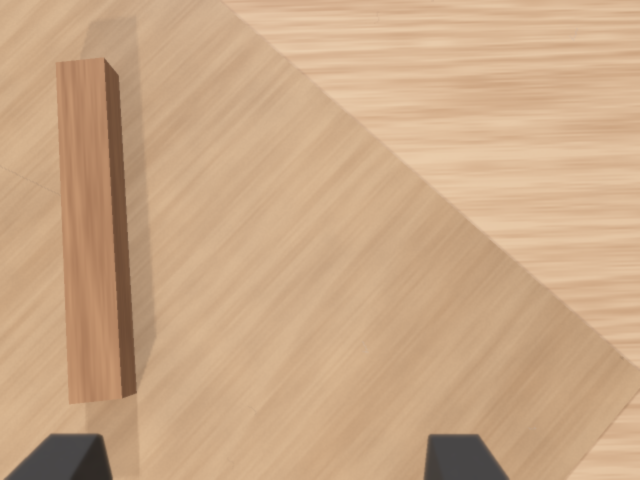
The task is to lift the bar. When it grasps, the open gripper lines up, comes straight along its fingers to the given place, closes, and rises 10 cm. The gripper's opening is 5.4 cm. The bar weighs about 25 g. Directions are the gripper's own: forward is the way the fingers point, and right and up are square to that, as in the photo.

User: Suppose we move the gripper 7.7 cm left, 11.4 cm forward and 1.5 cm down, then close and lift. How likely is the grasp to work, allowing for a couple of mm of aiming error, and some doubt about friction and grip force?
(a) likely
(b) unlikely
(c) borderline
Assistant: b

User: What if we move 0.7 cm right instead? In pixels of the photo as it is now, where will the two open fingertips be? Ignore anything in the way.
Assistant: (151, 457) and (469, 458)

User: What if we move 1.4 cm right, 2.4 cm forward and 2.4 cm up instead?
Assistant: (201, 265) and (487, 265)

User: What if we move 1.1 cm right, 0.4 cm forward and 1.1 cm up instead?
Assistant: (171, 390) and (492, 390)
